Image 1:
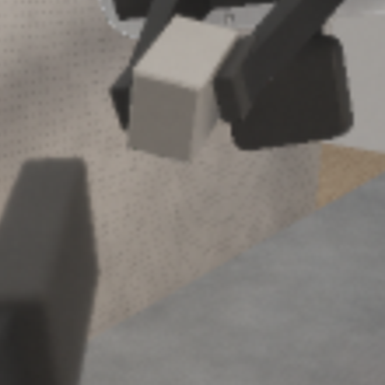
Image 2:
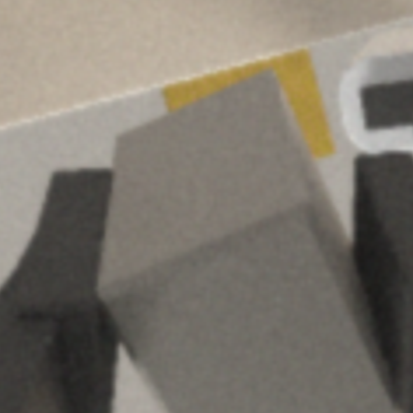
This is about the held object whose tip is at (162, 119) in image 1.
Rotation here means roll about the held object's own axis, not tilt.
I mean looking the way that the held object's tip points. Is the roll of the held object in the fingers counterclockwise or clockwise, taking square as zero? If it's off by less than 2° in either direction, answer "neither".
Counterclockwise
